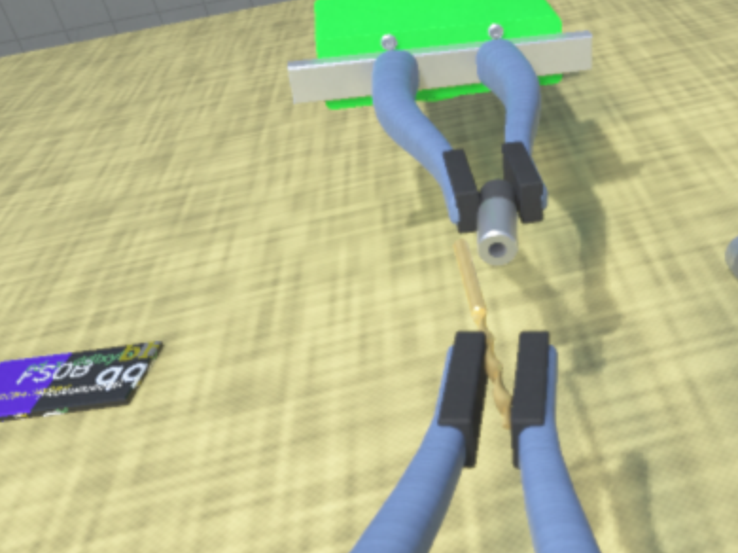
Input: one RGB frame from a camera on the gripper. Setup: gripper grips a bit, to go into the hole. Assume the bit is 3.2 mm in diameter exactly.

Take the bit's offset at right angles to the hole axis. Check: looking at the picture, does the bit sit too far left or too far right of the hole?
Too far left
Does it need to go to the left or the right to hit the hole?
right
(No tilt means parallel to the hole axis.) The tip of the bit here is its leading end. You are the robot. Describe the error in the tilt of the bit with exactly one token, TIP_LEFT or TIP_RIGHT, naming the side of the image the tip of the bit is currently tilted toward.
TIP_LEFT
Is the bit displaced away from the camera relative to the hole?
No
